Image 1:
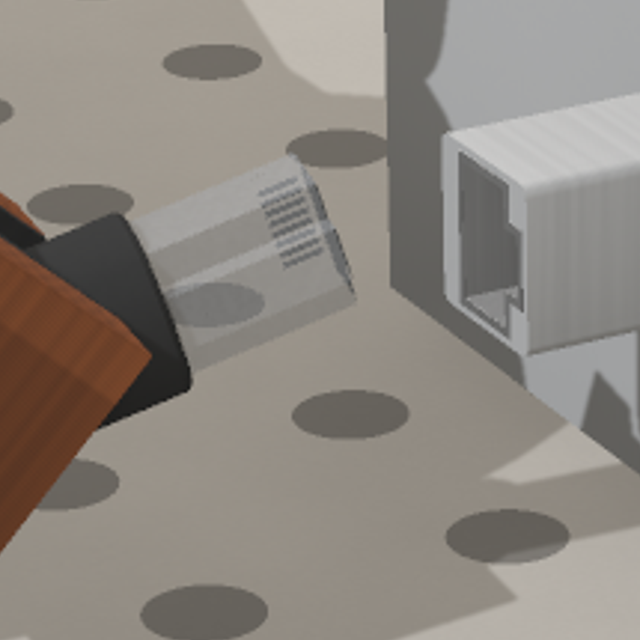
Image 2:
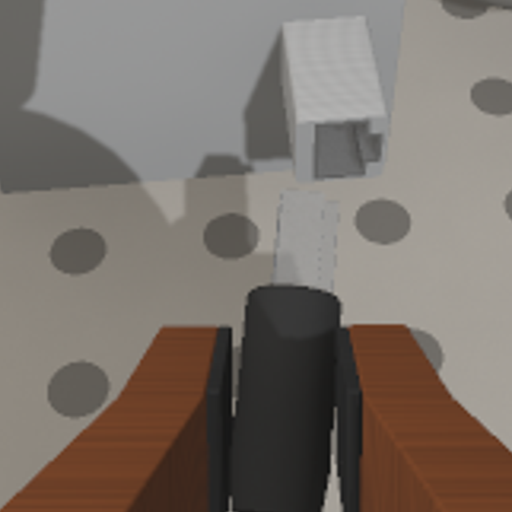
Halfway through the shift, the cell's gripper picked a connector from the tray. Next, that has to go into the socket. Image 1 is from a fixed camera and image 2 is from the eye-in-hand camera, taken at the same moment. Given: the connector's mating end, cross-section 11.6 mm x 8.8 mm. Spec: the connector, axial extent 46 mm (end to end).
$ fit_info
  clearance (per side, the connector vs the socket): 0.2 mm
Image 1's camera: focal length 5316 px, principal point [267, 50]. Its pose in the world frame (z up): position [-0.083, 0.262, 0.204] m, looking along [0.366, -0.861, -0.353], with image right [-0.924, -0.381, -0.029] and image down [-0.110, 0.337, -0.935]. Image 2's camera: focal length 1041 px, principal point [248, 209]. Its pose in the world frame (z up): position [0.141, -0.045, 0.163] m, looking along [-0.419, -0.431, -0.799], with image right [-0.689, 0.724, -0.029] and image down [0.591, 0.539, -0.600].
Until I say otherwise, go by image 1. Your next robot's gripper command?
Swing the connector's tail end 11° toward the top of the picture and 17° toward the viewer, pivoting on its tip. Shift the connector 4.0 mm toward the bottom of the picture and 6.2 mm toward the viewer. Then push it straight in.
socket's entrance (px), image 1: [484, 244]
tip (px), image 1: [326, 227]
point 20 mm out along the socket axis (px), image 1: [262, 292]
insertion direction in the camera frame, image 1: [0.90, -0.18, 0.40]
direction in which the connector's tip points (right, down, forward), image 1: [0.92, -0.38, 0.12]
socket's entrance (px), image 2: [341, 150]
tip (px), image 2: [302, 203]
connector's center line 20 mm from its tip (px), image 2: [291, 332]
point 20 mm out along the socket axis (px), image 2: [359, 254]
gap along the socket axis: 10.6 mm
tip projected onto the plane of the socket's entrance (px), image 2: [294, 150]
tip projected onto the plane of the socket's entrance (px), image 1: [442, 202]
